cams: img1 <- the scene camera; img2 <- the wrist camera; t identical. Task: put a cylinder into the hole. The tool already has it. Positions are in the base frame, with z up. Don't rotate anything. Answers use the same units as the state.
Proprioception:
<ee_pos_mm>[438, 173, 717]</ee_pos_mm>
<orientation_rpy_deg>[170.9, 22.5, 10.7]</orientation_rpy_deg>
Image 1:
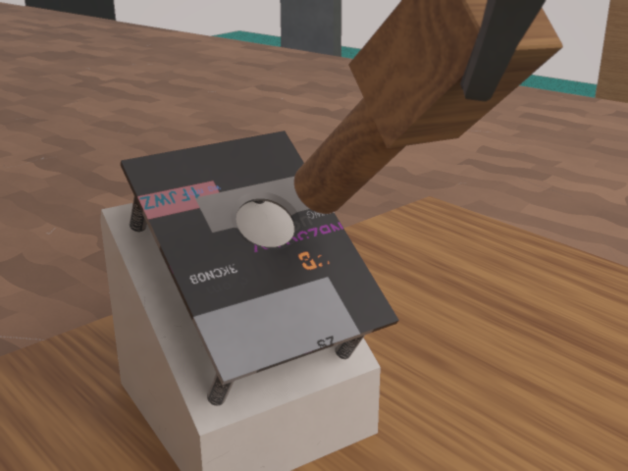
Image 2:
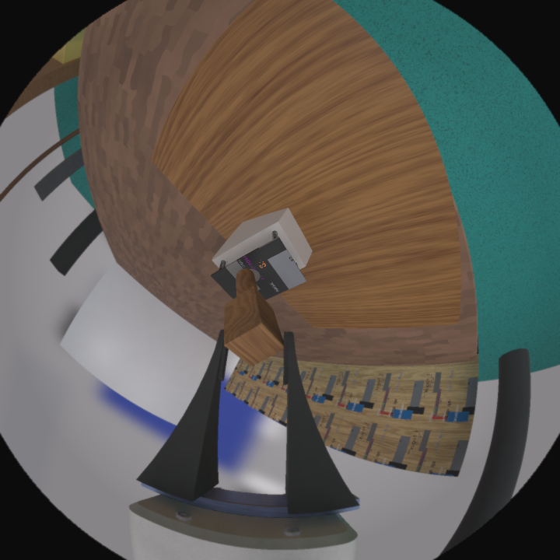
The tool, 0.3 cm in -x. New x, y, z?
[435, 173, 717]
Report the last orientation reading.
[170.9, 22.5, 10.7]
